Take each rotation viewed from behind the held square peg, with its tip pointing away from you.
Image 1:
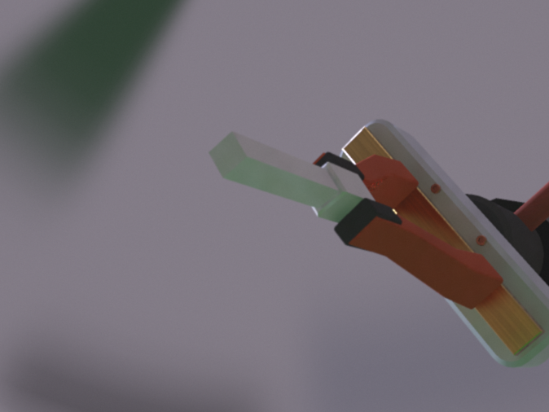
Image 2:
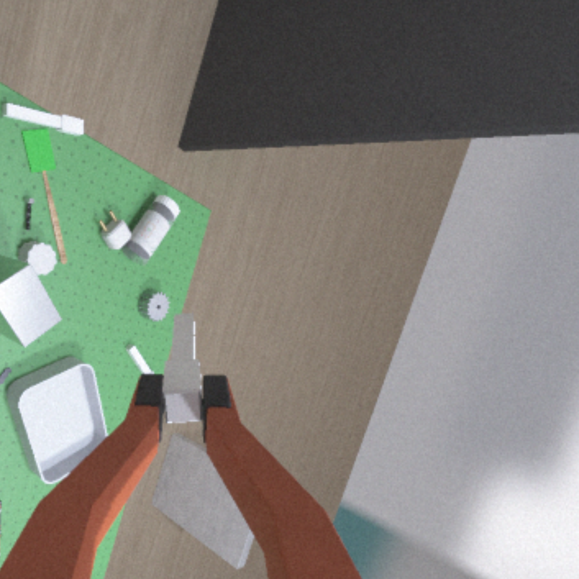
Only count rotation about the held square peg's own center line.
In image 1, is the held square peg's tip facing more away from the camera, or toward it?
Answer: Toward
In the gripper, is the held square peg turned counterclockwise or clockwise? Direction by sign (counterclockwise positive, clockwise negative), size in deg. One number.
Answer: +6
